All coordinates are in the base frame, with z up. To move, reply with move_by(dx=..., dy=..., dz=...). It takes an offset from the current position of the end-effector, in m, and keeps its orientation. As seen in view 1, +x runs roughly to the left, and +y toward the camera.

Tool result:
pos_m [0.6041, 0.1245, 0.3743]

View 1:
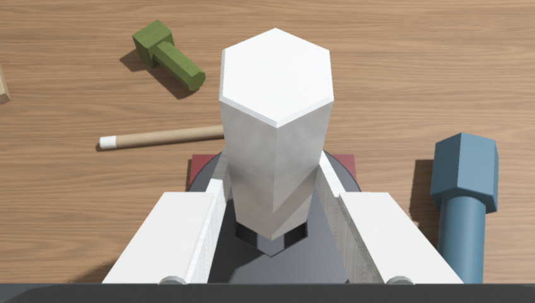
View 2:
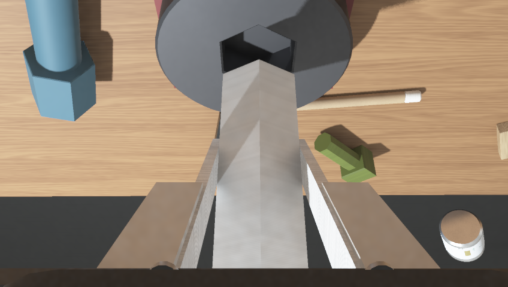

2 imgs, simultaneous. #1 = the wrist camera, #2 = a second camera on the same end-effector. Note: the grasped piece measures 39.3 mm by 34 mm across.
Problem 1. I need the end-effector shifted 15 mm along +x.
move_by(dx=0.0150, dy=0.0000, dz=0.0000)
